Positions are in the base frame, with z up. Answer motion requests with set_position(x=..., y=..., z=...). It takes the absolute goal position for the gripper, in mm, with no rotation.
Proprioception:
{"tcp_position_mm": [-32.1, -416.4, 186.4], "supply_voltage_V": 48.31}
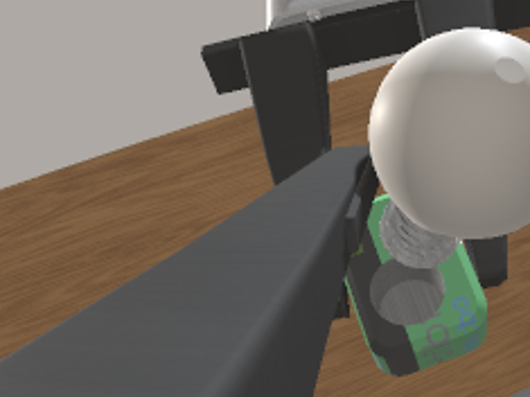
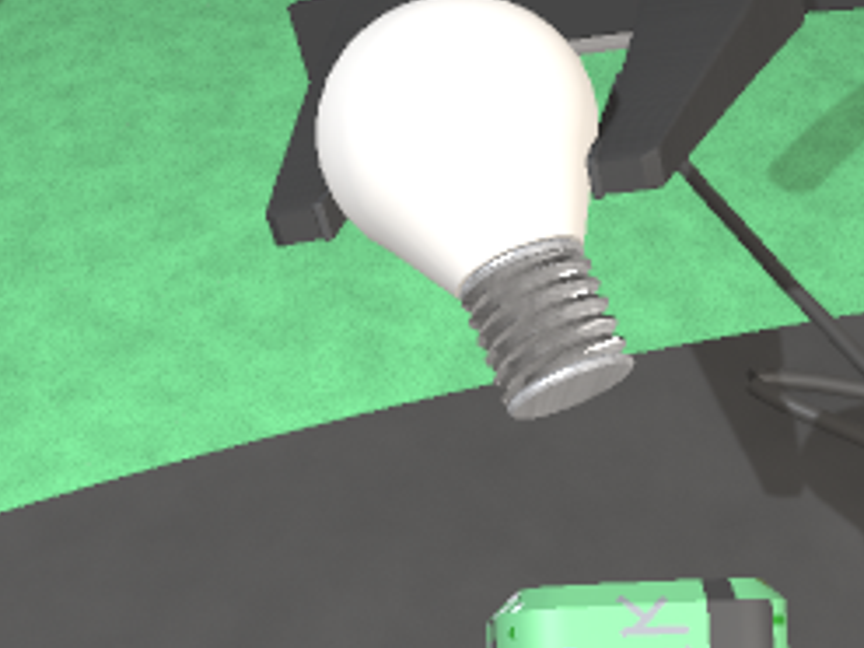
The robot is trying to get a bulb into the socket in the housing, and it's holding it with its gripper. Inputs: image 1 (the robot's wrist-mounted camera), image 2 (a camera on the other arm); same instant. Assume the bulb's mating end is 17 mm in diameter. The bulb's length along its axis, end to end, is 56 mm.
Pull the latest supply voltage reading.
48.31 V

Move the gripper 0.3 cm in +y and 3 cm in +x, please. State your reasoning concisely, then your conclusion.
Now at [-32.1, -416.4, 186.4]
Move by [30.0, 3.0, 0.0]
x: -32.1 + 30.0 = -2.1
y: -416.4 + 3.0 = -413.4
z: 186.4 + 0.0 = 186.4
=> set_position(x=-2.1, y=-413.4, z=186.4)
